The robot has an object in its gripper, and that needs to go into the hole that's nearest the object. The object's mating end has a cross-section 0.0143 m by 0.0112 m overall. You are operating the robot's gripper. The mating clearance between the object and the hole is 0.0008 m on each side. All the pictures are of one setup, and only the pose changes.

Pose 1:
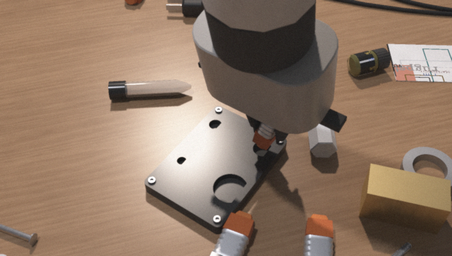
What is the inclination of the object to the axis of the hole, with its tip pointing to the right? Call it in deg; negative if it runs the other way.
-11.6
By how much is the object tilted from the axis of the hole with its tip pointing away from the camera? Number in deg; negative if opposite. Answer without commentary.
1.8
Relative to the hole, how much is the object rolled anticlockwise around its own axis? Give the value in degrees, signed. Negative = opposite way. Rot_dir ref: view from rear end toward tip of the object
0.0
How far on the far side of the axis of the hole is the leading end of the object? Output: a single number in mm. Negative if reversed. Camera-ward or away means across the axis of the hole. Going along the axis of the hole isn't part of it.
0.0
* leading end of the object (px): (263, 143)
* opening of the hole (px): (262, 148)
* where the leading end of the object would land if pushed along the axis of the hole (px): (262, 148)
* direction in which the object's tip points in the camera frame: [-0.20, 0.61, 0.77]

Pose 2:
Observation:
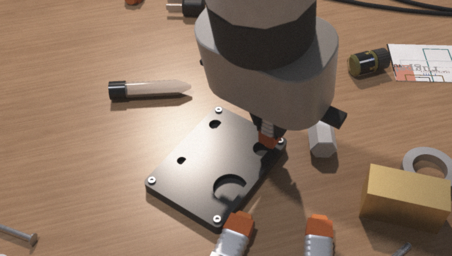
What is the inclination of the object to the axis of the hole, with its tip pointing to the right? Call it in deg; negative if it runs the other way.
0.1
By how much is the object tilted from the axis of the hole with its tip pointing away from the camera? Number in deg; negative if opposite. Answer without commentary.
-0.1
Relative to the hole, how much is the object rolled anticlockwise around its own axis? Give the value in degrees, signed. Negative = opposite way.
0.0
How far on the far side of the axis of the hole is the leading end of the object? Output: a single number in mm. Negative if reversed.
2.4
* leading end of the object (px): (270, 143)
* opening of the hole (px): (262, 148)
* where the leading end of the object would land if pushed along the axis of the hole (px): (270, 147)
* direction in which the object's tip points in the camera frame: [0.00, 0.66, 0.75]

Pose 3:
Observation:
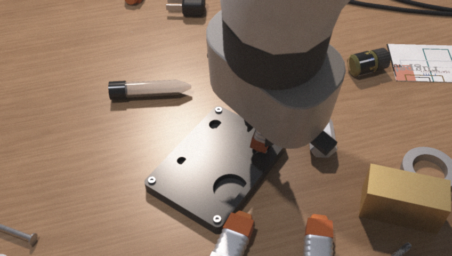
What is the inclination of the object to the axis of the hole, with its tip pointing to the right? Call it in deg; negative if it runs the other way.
-8.7
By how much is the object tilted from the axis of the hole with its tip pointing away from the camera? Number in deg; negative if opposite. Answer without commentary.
4.3
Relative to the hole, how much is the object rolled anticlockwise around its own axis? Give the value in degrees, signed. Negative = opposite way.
15.1
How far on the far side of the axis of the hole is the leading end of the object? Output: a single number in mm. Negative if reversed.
1.7
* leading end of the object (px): (259, 146)
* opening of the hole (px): (262, 148)
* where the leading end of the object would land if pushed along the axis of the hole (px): (259, 146)
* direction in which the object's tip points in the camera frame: [-0.14, 0.58, 0.80]
